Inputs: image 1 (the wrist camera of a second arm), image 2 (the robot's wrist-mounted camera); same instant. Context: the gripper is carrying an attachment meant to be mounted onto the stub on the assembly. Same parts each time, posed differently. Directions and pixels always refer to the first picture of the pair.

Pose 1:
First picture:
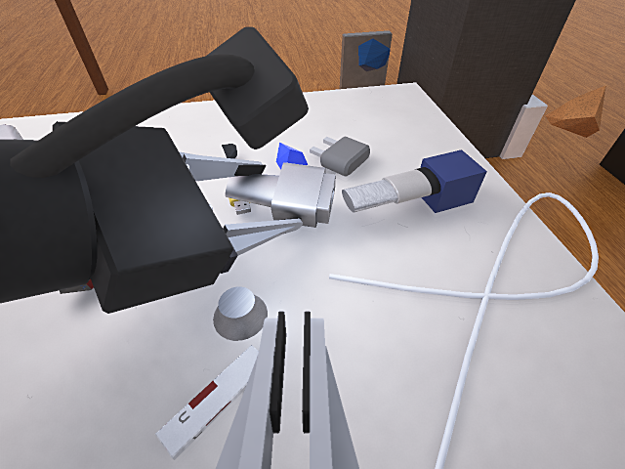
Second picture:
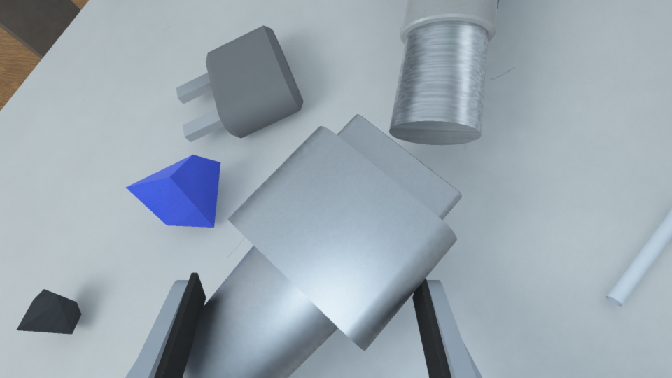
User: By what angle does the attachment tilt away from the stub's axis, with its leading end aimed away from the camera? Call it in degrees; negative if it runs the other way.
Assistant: -22
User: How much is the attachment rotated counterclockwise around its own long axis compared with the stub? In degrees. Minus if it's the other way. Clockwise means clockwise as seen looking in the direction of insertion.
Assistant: -15
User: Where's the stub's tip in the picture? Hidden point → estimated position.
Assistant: (348, 200)

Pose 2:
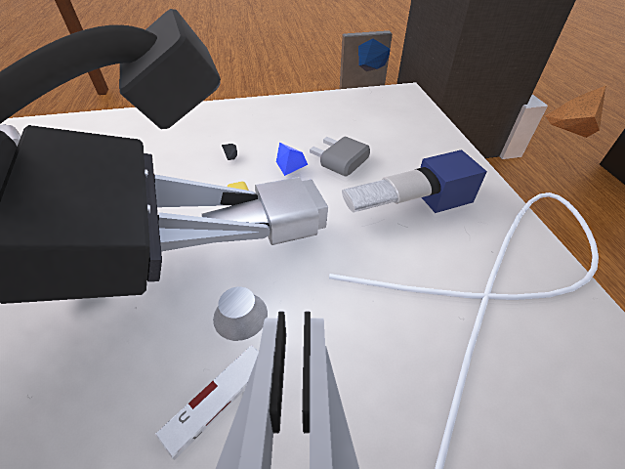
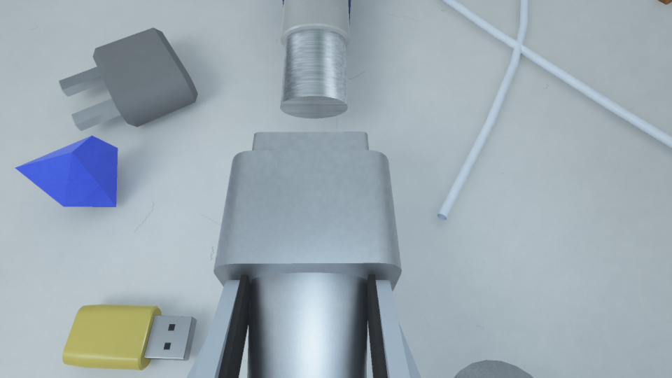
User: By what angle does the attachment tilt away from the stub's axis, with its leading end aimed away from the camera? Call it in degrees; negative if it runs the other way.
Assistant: 3
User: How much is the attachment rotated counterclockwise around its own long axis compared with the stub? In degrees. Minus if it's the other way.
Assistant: 0
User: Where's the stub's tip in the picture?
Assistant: (348, 200)

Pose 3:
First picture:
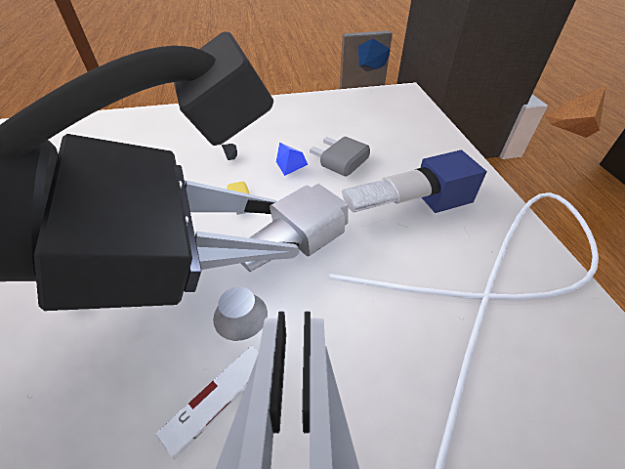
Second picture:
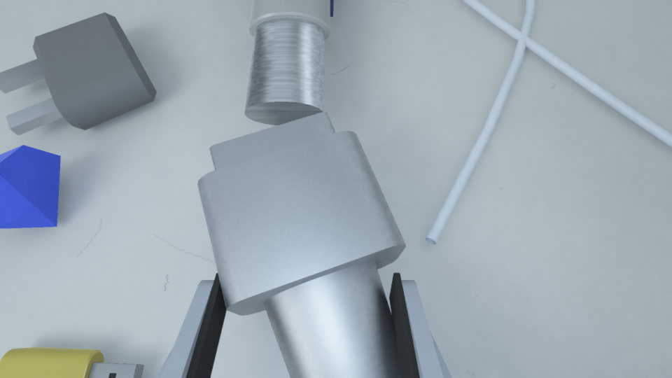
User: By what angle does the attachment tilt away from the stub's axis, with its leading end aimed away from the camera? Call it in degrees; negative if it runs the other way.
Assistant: 12
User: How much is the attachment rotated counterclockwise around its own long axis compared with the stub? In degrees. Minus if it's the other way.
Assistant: 2
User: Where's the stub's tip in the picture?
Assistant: (348, 200)

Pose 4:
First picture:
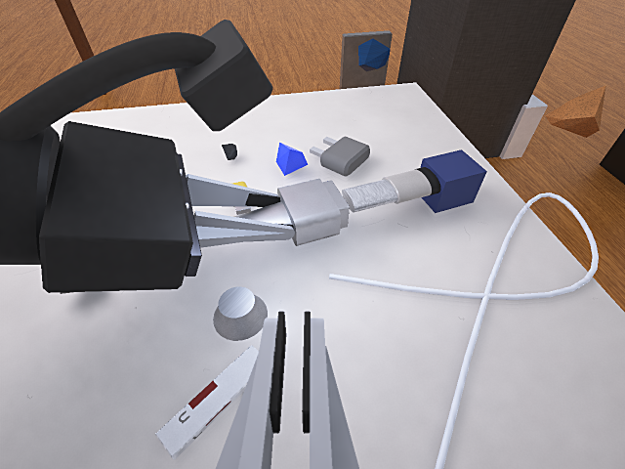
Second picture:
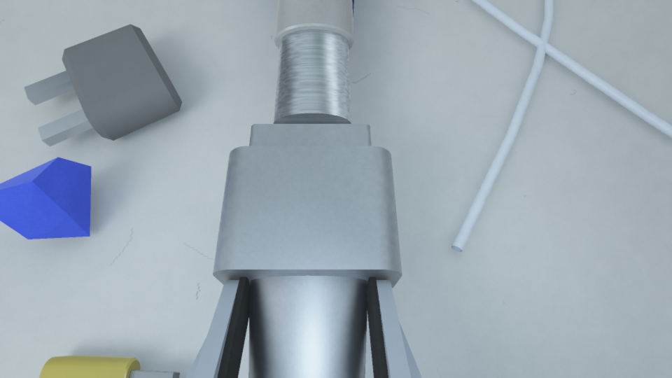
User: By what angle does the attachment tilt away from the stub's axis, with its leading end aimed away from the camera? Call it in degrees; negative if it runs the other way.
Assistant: 0
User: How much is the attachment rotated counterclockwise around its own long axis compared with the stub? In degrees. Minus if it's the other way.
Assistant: 0
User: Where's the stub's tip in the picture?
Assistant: (348, 200)
